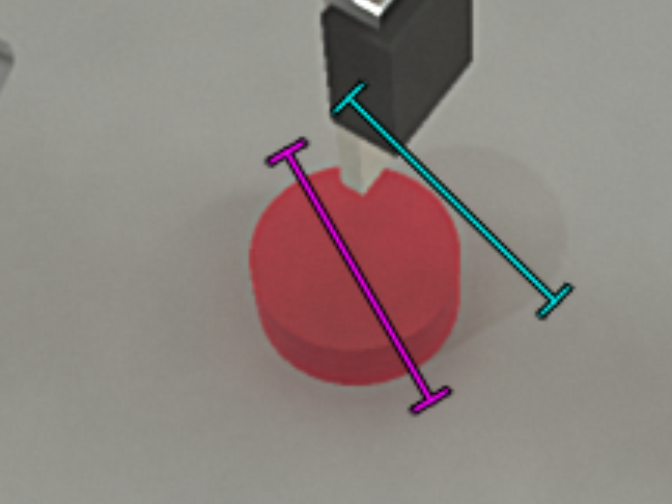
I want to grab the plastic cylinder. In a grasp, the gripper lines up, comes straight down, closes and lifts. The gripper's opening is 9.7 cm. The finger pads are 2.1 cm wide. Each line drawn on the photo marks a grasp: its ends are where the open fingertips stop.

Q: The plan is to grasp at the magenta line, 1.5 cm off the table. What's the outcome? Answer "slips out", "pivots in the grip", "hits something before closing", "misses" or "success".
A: success
